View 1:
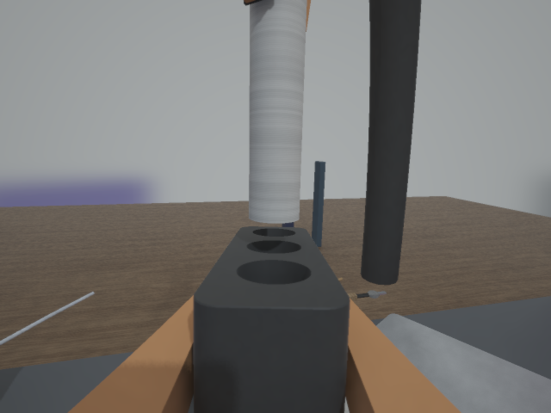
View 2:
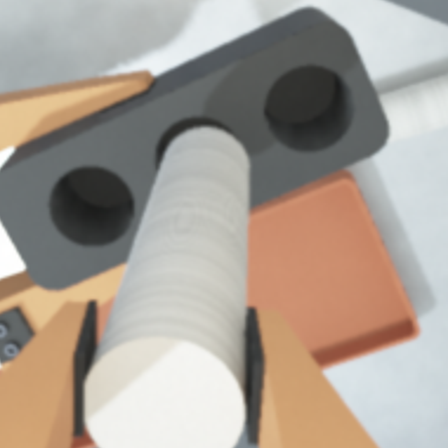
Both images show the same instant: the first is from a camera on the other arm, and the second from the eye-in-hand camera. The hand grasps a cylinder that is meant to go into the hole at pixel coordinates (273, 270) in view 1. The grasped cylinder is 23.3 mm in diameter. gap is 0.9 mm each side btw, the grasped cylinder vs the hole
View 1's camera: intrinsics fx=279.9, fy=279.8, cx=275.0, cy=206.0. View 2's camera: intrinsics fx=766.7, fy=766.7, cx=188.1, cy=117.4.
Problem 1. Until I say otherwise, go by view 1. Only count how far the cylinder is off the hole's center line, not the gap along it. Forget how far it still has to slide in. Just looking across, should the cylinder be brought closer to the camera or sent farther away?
closer
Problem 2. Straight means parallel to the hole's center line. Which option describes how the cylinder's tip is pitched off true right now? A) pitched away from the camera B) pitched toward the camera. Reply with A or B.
A
